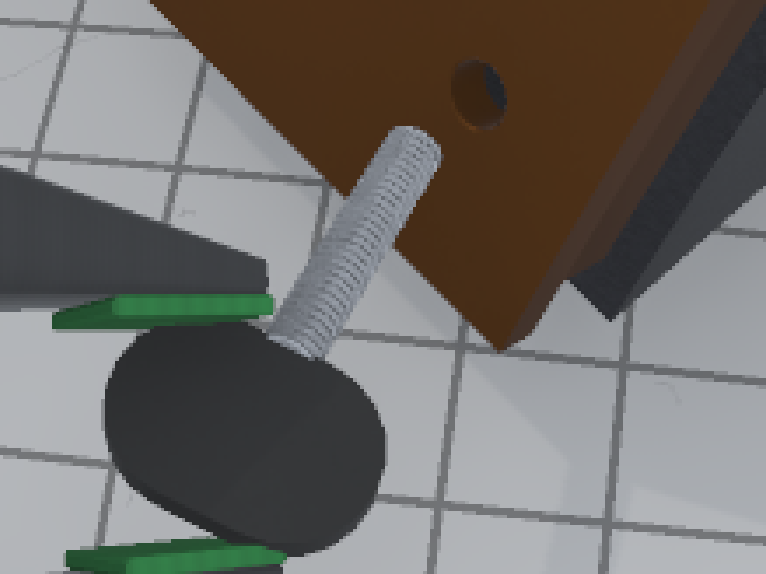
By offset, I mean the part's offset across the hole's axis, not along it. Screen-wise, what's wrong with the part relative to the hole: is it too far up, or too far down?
It's too far down on the screen.

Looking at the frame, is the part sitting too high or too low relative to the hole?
Too low

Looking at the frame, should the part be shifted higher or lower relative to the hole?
Higher

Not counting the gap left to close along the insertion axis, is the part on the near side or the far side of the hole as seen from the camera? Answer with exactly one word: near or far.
far

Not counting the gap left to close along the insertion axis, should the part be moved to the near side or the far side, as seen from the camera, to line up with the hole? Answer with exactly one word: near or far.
near

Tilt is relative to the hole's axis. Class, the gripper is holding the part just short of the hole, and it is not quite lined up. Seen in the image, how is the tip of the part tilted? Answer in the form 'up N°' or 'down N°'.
up 28°
